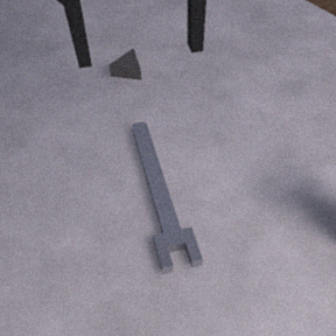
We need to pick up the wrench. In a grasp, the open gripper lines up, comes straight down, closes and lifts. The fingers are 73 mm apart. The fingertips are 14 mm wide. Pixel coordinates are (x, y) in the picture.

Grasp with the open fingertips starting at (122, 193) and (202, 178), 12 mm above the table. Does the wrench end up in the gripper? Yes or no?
No
